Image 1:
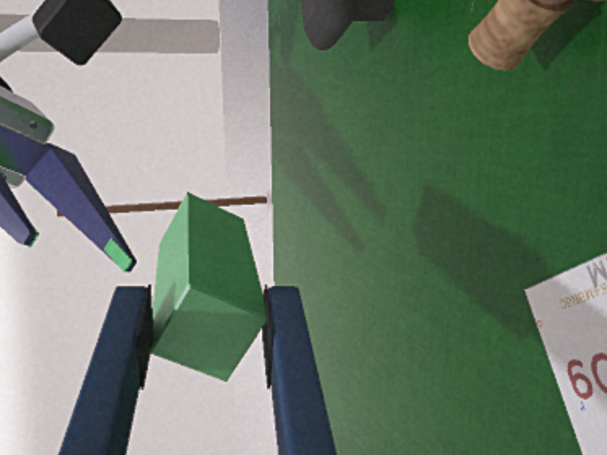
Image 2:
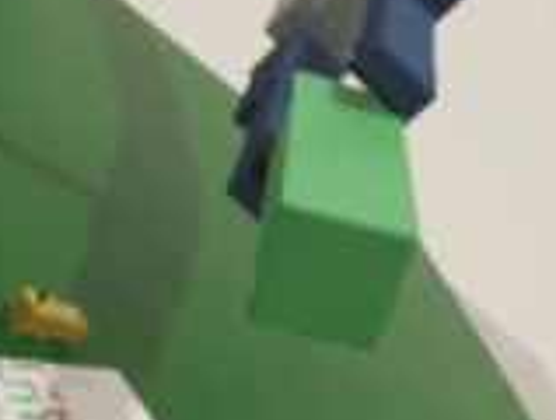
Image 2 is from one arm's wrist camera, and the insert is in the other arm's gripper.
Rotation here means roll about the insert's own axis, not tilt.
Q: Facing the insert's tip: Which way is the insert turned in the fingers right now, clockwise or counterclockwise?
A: counterclockwise
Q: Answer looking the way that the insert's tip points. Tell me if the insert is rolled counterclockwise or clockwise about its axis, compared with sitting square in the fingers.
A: clockwise
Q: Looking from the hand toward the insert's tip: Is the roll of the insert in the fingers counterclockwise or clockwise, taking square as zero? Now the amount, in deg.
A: clockwise, 28°
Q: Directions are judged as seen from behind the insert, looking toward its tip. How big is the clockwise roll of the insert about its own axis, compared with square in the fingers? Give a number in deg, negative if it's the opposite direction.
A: +28
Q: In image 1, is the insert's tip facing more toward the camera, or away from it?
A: away
